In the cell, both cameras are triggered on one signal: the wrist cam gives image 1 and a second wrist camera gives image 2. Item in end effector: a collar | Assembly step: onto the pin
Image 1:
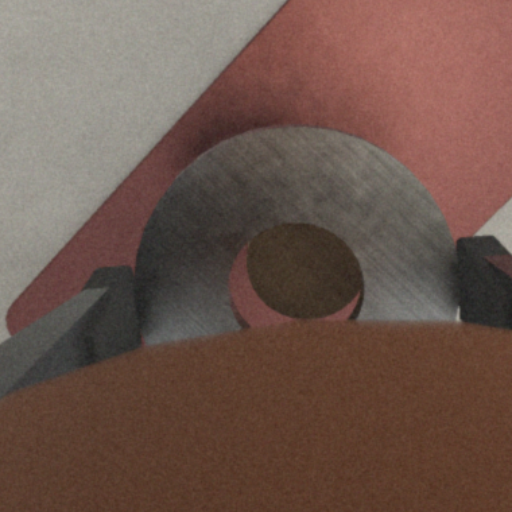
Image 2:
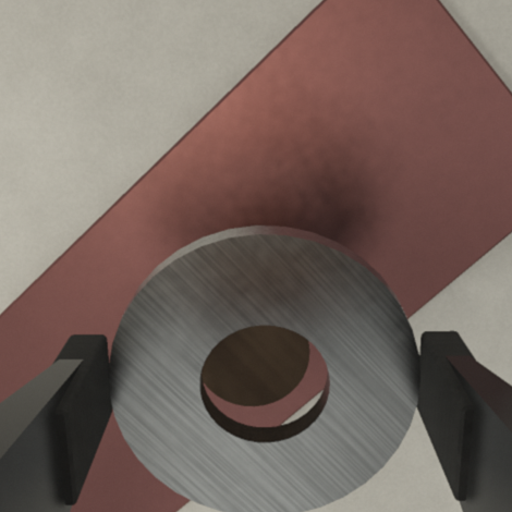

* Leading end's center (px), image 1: (295, 280)
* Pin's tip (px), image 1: (307, 262)
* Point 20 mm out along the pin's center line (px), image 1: (312, 297)
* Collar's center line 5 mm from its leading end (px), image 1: (296, 287)
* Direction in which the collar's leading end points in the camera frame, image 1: [0.02, -0.16, 0.99]
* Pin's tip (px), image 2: (251, 353)
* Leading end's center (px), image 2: (264, 371)
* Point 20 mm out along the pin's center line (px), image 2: (250, 393)
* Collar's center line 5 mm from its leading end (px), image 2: (264, 383)
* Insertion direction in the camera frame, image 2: [-0.01, -0.34, 0.94]
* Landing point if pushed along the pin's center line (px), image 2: (264, 353)
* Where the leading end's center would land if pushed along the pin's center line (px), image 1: (294, 263)
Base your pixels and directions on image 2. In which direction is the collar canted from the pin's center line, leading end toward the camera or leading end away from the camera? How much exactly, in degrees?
3° toward
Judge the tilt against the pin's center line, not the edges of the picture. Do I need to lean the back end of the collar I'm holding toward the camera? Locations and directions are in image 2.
Yes.
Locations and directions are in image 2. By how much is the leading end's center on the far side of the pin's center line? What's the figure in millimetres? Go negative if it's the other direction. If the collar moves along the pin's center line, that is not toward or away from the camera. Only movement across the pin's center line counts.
-0.1
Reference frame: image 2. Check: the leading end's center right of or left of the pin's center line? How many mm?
2.5 mm right
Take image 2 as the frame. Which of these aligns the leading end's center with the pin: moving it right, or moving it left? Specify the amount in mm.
2.5 mm left
